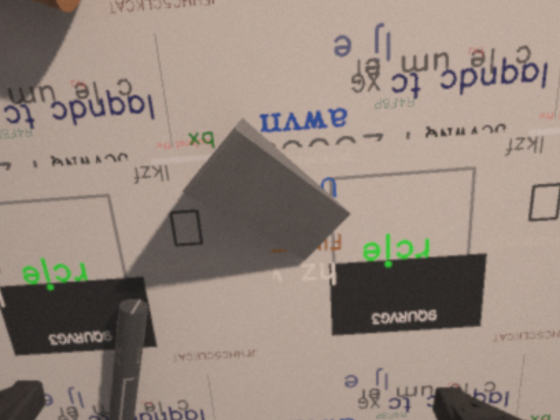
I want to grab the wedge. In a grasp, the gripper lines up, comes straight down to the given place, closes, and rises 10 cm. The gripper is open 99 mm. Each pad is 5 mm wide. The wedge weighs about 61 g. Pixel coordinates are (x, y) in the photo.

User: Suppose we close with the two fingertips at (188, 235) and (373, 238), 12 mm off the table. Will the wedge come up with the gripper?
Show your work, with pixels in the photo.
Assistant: Way in: clear.
The fingers overlap it by 7 mm from their tips.
They meet a corner or a slope.
That's too steep for friction to hold.
Answer: No
